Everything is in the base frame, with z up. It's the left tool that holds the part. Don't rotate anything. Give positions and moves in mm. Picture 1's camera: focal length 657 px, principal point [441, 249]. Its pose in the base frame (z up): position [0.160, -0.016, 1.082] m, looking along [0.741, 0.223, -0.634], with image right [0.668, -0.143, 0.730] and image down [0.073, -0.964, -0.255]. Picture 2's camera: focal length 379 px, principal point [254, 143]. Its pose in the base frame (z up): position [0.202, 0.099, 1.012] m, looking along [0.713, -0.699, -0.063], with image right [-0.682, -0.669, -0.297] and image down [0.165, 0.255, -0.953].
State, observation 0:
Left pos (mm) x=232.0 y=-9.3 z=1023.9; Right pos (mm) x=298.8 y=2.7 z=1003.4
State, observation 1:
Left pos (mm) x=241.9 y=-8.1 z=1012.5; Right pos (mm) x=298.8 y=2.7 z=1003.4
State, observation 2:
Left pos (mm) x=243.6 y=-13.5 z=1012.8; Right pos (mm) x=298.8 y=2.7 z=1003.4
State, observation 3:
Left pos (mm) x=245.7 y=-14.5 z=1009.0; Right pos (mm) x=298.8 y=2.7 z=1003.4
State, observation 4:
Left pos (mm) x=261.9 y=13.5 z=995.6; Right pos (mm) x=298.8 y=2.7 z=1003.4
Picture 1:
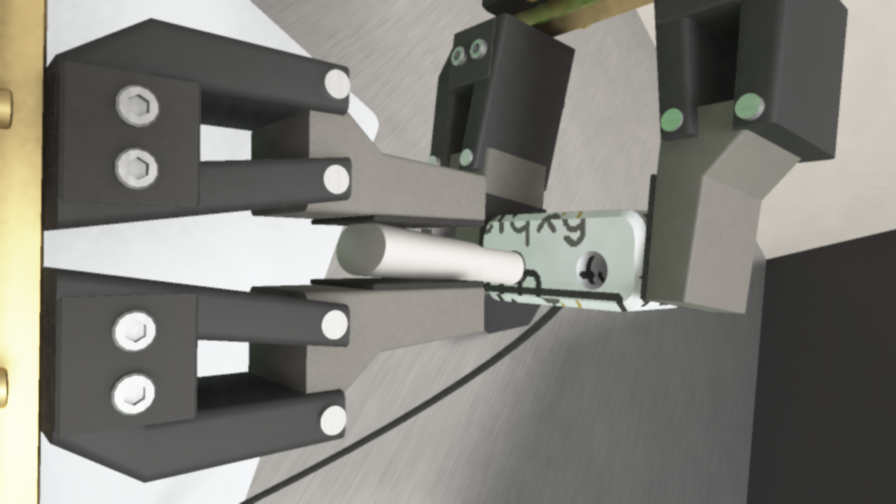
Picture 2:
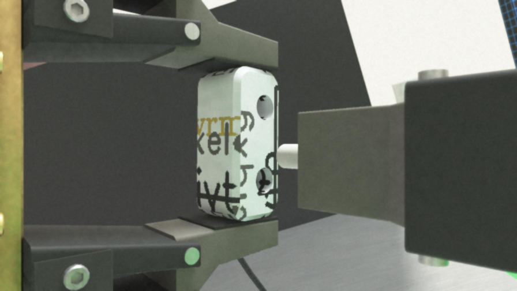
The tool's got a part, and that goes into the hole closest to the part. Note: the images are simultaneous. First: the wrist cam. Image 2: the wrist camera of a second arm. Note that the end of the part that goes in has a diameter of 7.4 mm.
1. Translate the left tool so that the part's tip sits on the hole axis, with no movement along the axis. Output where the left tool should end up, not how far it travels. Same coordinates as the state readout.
x=263.3 y=15.6 z=987.9
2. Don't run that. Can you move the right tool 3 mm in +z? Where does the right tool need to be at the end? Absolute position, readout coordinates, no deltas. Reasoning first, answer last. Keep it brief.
Now at x=298.8 y=2.7 z=1003.4
Move by x=0.0 y=0.0 z=3.0
x: 298.8 + 0.0 = 298.8
y: 2.7 + 0.0 = 2.7
z: 1003.4 + 3.0 = 1006.4
=> x=298.8 y=2.7 z=1006.4
